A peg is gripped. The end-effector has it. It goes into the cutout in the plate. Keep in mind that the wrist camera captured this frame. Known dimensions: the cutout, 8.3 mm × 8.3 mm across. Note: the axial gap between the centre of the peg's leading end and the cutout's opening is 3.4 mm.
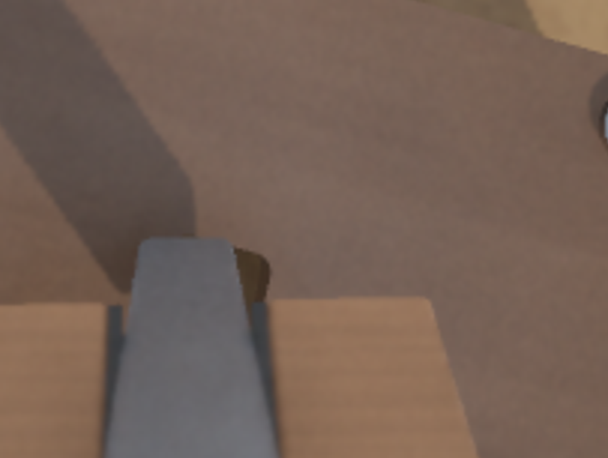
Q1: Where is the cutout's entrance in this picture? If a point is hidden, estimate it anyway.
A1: [212, 298]
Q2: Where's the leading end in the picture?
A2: [186, 287]
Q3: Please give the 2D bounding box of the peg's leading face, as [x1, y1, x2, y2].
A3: [144, 242, 229, 333]
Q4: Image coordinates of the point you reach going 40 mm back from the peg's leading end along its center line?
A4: [190, 430]
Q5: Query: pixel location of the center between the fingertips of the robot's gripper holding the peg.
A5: [188, 372]
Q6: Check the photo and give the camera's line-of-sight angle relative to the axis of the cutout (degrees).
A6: 10°
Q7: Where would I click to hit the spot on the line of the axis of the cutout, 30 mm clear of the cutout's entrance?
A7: [285, 345]
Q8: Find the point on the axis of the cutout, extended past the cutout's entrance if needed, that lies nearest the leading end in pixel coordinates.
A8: [219, 302]
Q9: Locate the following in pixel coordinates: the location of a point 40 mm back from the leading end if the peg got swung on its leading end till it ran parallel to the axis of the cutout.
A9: [285, 354]
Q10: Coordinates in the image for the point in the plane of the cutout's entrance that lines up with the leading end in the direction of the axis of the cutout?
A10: [181, 284]
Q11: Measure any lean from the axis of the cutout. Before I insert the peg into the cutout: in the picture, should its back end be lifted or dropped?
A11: Lifted
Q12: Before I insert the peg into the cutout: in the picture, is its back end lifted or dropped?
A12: Dropped
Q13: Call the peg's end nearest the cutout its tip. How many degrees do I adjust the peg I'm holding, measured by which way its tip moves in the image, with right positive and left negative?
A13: -7°
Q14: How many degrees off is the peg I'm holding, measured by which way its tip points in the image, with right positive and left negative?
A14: 7°
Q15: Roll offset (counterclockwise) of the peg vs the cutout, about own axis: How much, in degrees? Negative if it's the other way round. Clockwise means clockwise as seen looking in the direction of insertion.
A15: +16
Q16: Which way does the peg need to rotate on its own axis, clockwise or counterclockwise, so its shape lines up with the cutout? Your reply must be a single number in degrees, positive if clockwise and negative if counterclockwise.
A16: +16
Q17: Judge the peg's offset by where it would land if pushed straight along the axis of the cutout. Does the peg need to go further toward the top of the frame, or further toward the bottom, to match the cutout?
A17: Further toward the bottom
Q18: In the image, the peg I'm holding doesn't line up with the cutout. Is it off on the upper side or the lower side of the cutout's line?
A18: upper
